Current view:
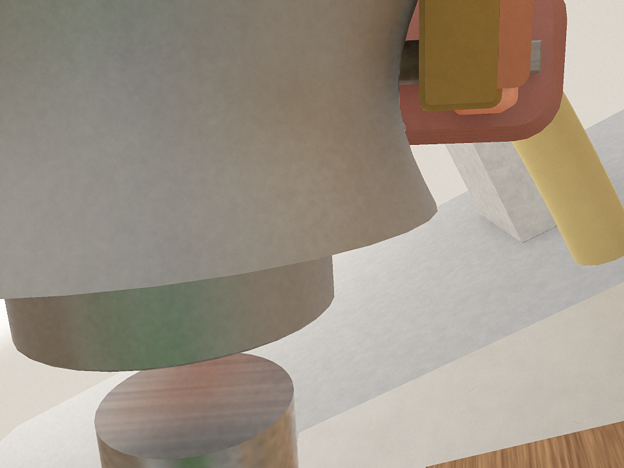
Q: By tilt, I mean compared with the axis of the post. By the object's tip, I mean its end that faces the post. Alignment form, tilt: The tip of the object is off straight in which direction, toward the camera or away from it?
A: The tip is off straight by 2° toward the camera.
